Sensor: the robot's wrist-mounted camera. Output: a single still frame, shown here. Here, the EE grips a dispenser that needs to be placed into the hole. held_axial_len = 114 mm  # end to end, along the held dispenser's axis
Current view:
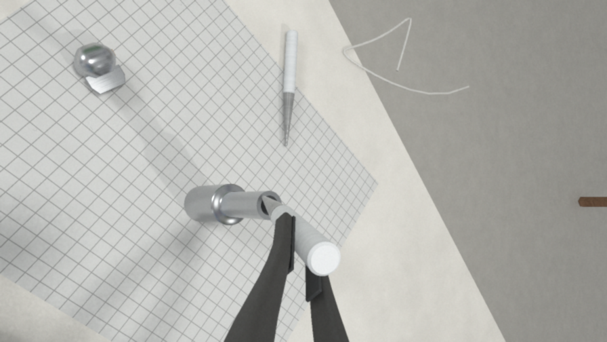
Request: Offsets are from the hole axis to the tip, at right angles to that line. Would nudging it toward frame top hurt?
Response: Yes

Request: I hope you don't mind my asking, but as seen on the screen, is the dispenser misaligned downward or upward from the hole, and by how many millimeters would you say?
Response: Upward, 4.7 mm

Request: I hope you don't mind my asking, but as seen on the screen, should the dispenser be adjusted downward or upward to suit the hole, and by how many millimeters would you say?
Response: Downward, 4.7 mm

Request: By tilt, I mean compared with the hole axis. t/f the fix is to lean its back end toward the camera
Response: false

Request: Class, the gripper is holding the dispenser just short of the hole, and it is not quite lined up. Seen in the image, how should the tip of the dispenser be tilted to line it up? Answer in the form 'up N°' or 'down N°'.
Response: down 11°

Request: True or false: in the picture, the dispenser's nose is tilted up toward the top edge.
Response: True

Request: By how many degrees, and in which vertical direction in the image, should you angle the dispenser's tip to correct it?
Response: 11° down

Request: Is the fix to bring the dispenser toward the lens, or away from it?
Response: Away from the lens, 4.6 mm.

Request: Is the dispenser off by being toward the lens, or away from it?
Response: Toward the lens, 4.6 mm.
